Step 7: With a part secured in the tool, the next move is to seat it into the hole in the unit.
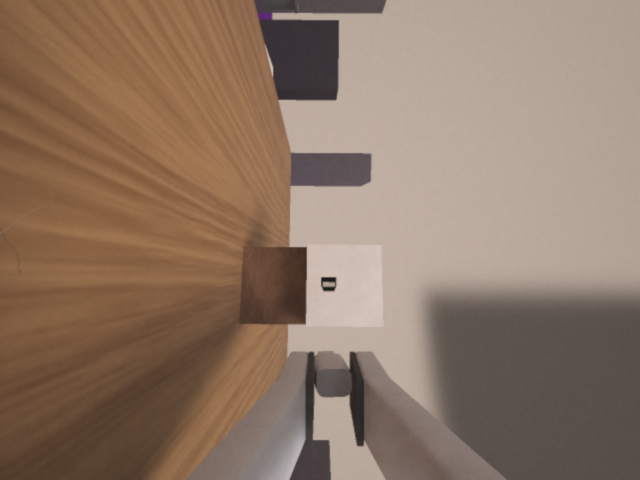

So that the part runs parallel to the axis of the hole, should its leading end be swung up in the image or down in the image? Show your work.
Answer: Leading end at (325, 358)
30 mm back along its center line: (332, 377)
If it were straight, that would be at (326, 374)
The difference has a component of 3.2 px down in the image
At about 2.63 px/mm, that's 3.2 / 2.63 = 1.2 mm
Its tail end leans asin(1.2 / 30) = 2° that way, so its leading end points up in the image
Final answer: Down
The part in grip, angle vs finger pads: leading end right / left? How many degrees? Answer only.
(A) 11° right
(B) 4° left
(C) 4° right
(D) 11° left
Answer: B
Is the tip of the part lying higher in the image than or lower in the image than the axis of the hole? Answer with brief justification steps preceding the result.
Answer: Leading end at (325, 358), hole at (328, 284)
Gap along the axis ≈ 3.2 mm
Pushed straight in, it lands at (325, 357)
Its miss has a component of 73.0 px down in the image
Scale that way ≈ 1.98 px/mm
Offset = 73.0 / 1.98 = 36.9 mm
Final answer: Lower
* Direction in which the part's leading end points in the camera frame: [-0.07, 0.13, 0.99]
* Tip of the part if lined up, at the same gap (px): (329, 284)
